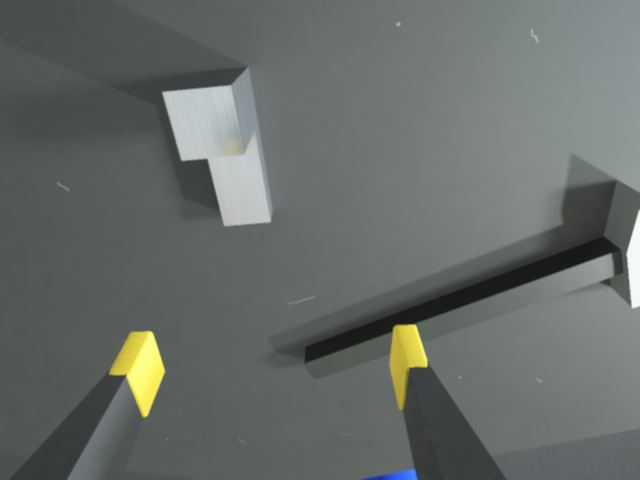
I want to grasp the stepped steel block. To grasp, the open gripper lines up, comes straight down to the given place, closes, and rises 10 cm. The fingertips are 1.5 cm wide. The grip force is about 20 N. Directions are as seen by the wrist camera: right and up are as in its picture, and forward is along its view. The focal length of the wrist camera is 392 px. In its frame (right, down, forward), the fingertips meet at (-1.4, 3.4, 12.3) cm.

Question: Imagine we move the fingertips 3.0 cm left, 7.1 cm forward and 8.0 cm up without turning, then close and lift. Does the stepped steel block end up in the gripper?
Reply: Yes
